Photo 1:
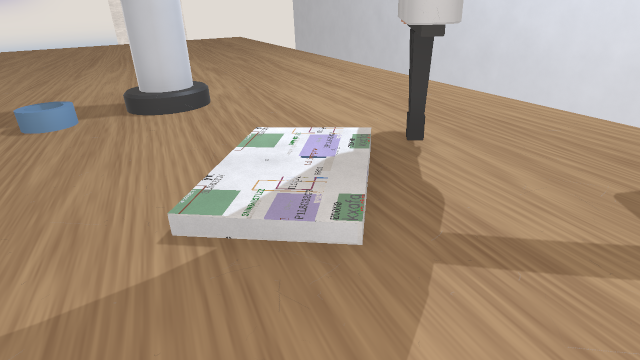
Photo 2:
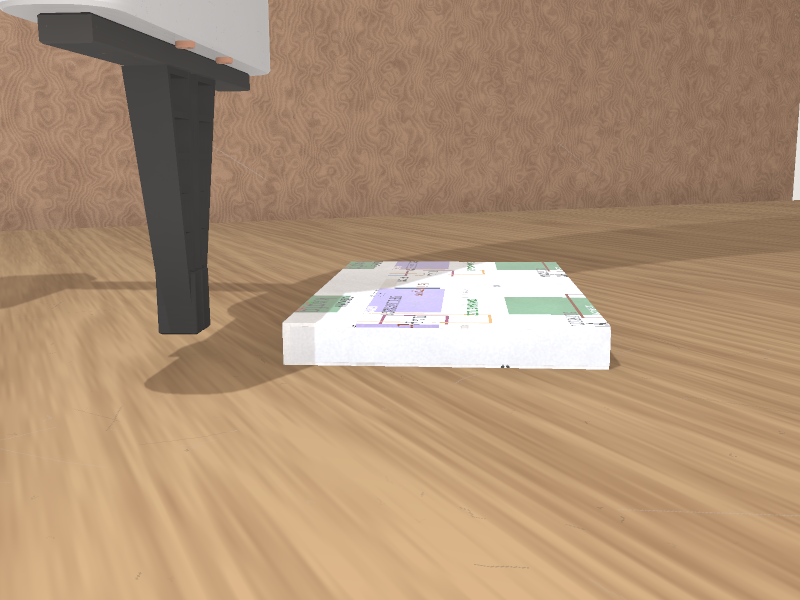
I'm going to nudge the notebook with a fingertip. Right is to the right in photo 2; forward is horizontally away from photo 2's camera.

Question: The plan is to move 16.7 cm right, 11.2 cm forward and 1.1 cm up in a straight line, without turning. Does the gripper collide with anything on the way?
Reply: Yes.
